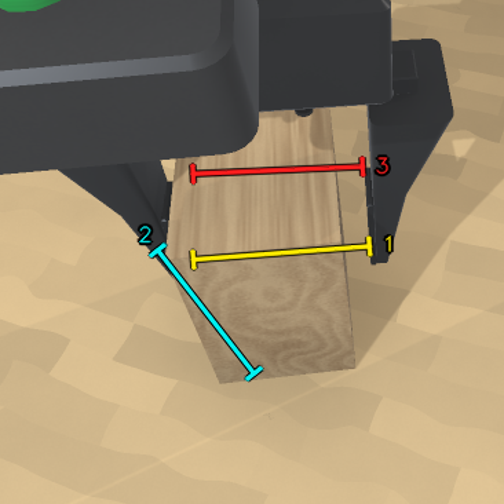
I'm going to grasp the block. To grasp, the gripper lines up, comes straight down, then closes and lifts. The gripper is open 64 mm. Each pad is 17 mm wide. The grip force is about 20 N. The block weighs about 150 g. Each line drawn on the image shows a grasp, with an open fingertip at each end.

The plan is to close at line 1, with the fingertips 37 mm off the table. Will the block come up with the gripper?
Yes.
